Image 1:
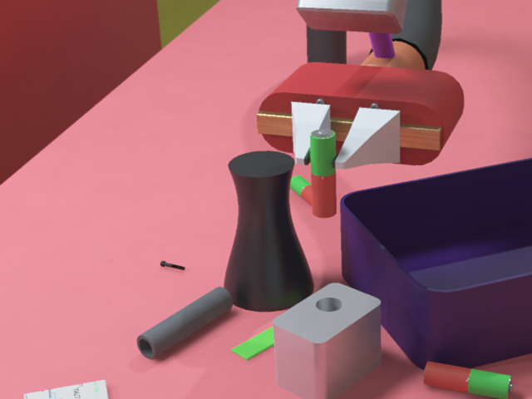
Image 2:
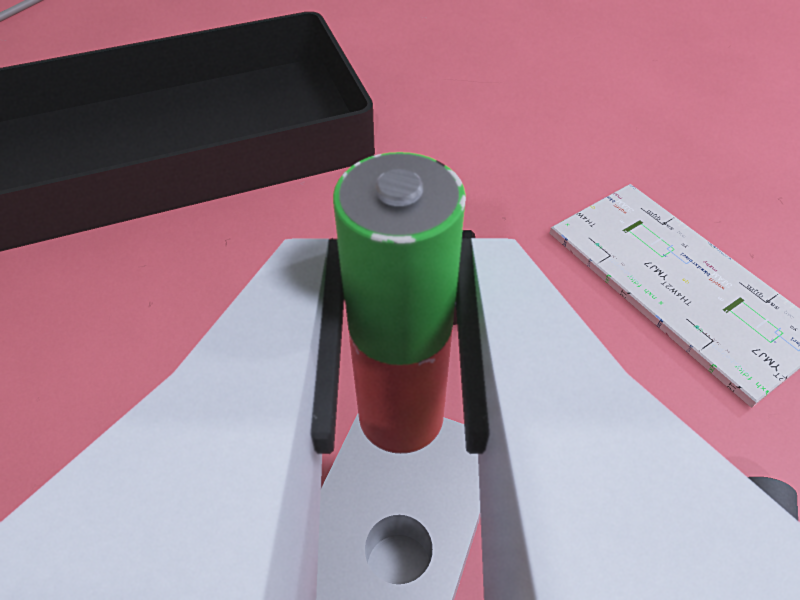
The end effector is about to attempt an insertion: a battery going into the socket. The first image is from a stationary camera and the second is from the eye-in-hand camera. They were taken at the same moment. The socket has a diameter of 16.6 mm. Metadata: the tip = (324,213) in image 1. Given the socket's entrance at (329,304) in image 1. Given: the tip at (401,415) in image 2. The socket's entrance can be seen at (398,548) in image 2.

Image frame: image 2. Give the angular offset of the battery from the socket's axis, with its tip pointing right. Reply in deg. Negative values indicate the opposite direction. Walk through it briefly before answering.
Tip at (401,415)
50 mm back along its center line: (399,192)
If it were straight, that would be at (402,193)
The difference has a component of 2.9 px left
At about 9.33 px/mm, that's 2.9 / 9.33 = 0.3 mm
Its top leans asin(0.3 / 50) = 0° that way
So: 0
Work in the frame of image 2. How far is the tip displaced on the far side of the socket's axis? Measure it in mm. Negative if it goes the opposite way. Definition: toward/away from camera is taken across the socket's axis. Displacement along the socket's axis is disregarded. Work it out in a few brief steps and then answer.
Image 2: tip at (401,415), socket at (398,548)
Image 1: tip at (324,213), socket at (329,304)
Let g be the gap along the axis, d the offset away from image 2's camera, and s the offset to the right in image 2
s ≈ 0.5 mm
In image 2 it looks 20.9 mm out along the axis: 0.29 g + 0.96 d = 20.9
In image 1 it looks 53.0 mm out along the axis: 0.85 g - 0.5 d + 0.17 s = 53.0
Solving: g = 63.7 mm, d = 2.5 mm
So: 2.5
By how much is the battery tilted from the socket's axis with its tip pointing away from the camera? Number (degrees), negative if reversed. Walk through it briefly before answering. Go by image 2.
If it were straight, the battery would be seen about 28° from end-on
It's seen about 28° from end-on
Its top leans 28 - 28 = 0°
So: 0
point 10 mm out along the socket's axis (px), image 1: (328,290)
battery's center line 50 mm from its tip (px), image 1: (322,133)
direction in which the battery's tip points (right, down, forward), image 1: [0.05, 0.90, 0.43]
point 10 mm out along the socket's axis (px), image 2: (398,534)
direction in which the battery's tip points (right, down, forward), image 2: [0.01, 0.62, 0.78]
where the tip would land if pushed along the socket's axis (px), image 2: (400,537)
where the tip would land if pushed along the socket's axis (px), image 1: (327,306)
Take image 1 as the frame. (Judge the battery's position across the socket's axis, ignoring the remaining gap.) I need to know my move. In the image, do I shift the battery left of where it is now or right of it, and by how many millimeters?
Right of it, 1.3 mm
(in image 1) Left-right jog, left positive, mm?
-1.3 mm
